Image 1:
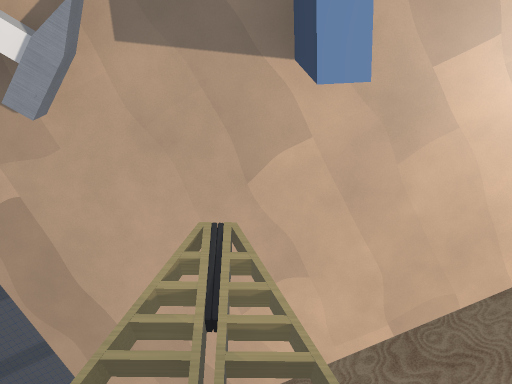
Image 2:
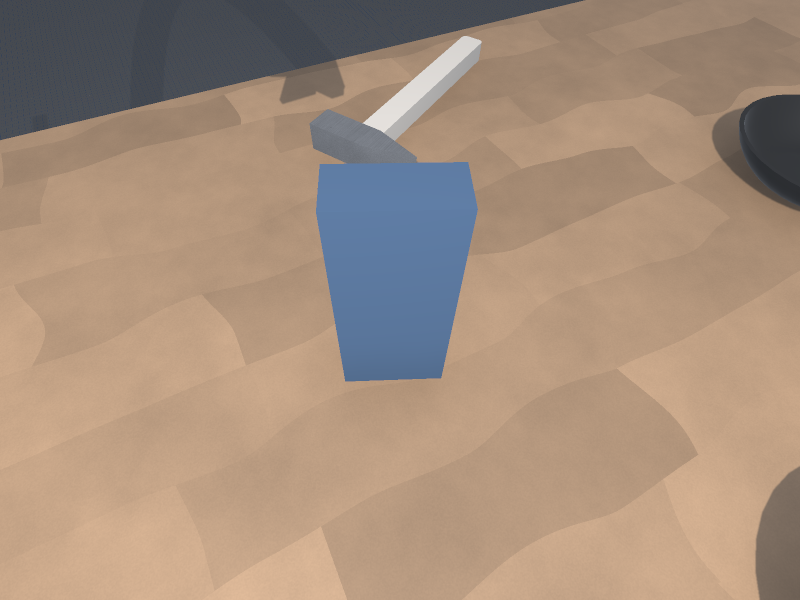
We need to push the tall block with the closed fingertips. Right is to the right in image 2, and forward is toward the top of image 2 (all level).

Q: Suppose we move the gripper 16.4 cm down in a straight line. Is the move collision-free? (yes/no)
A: yes
